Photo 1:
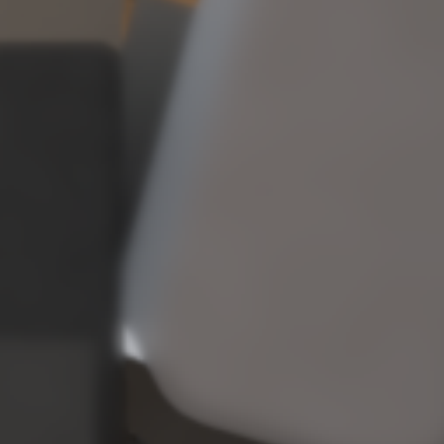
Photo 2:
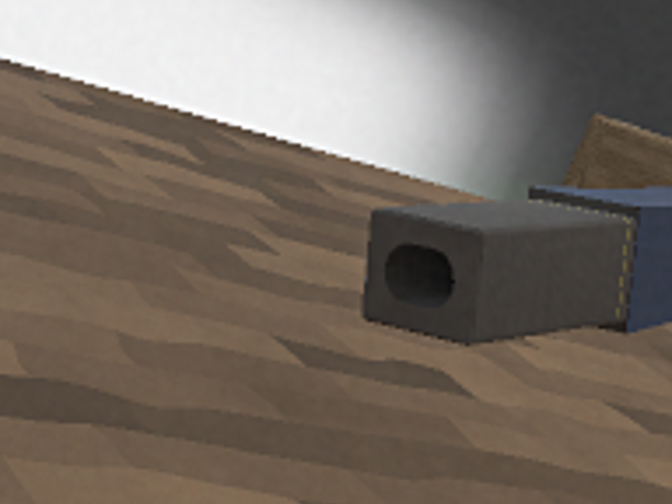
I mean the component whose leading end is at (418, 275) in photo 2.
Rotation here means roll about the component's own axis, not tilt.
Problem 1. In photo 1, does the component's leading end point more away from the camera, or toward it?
Away
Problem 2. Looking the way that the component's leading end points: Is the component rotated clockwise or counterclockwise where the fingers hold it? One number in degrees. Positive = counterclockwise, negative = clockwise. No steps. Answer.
-15.8
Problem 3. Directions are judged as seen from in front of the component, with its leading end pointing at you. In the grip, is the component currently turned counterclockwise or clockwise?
Counterclockwise
